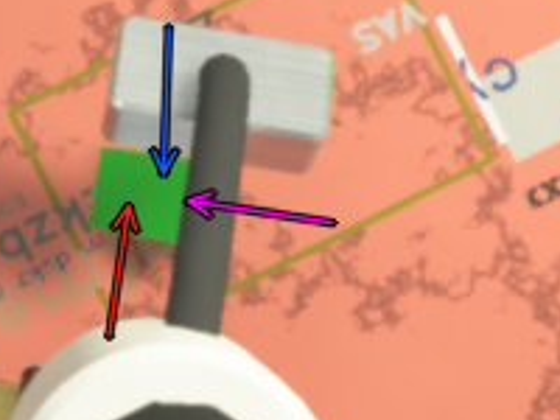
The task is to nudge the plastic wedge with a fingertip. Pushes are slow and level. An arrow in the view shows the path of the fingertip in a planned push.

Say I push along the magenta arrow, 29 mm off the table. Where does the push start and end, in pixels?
From (333, 222) to (188, 201)

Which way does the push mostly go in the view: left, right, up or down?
left

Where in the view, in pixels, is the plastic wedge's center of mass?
(163, 197)

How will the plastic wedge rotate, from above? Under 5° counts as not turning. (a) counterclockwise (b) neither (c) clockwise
b
